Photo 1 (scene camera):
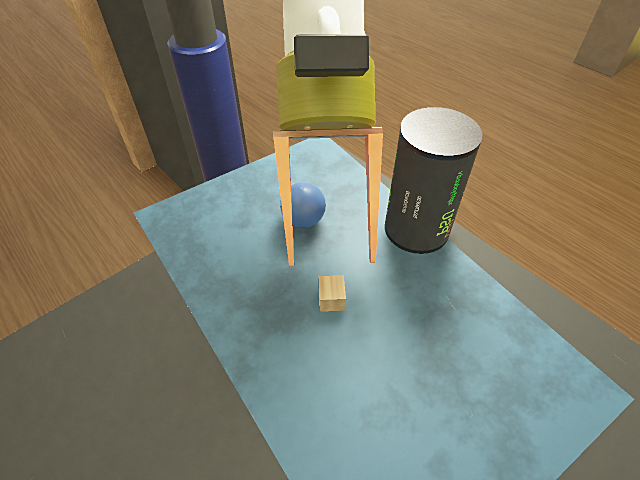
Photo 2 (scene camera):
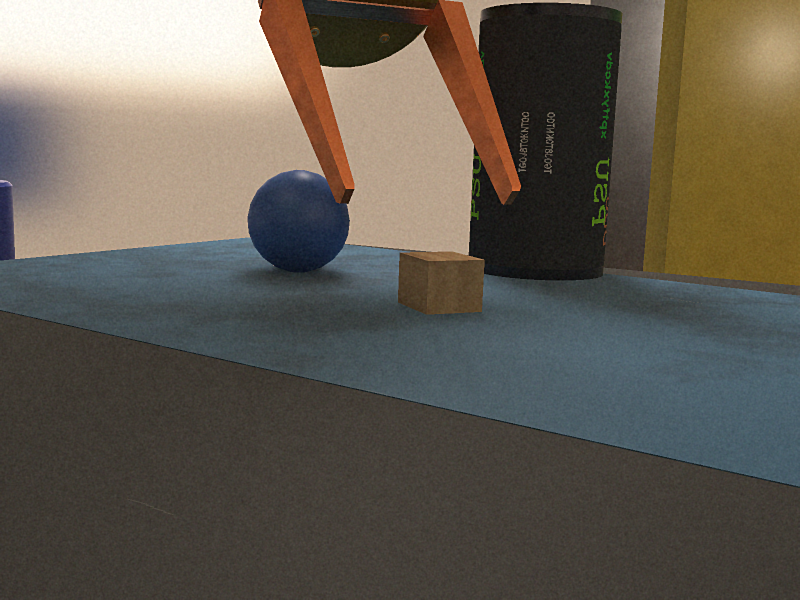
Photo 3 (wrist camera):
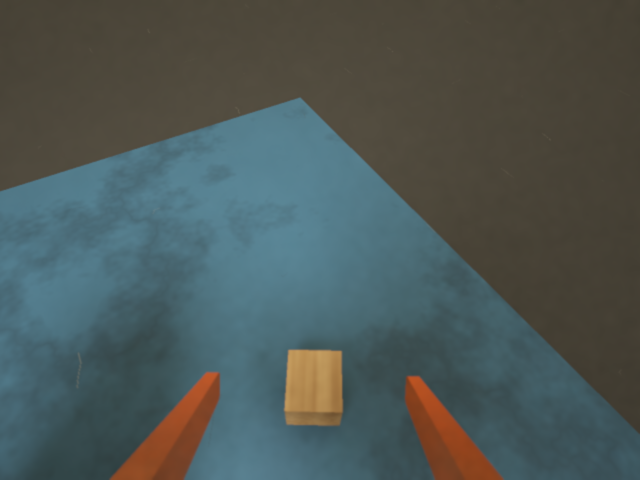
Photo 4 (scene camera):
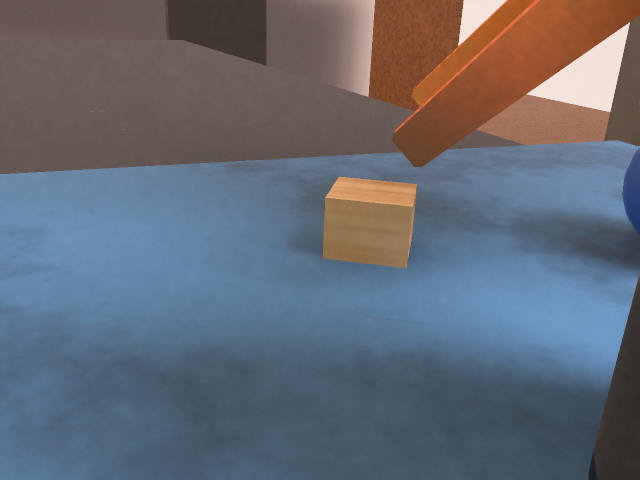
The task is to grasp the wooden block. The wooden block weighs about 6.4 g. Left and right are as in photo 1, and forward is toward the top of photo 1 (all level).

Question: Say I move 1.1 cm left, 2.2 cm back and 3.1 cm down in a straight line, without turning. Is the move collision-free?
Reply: Yes
